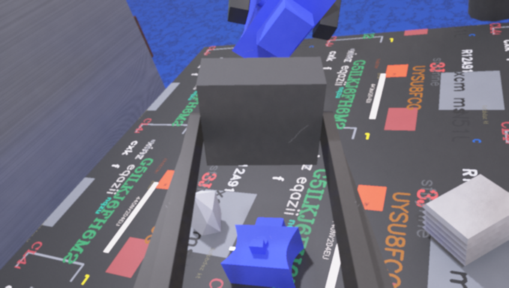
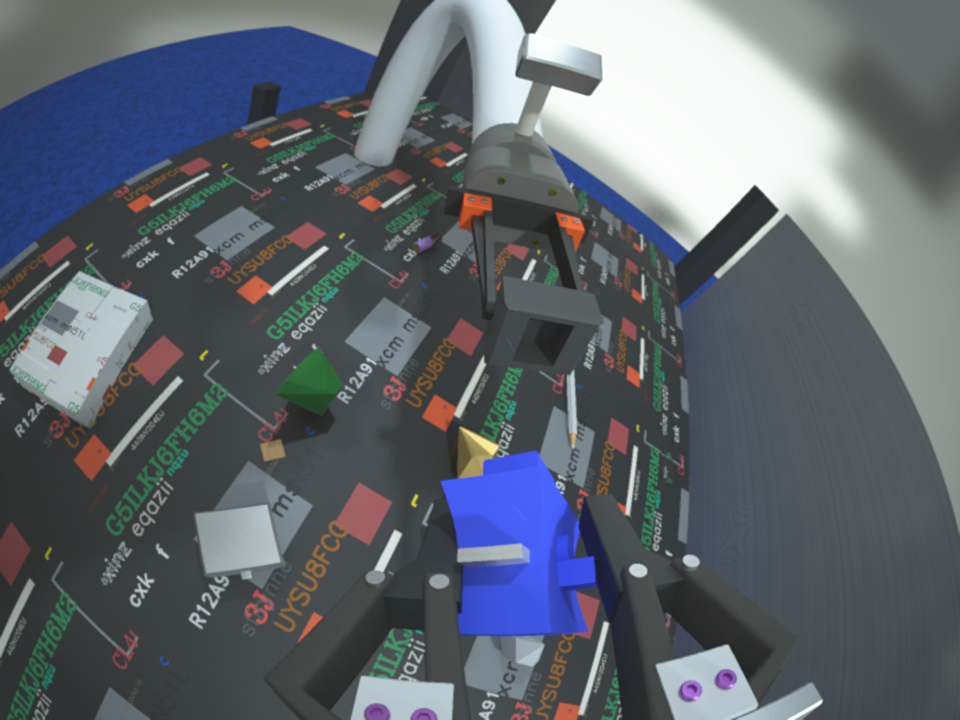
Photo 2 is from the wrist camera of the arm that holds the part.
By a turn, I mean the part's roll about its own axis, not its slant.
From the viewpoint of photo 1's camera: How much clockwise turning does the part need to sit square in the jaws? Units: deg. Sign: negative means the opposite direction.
-23
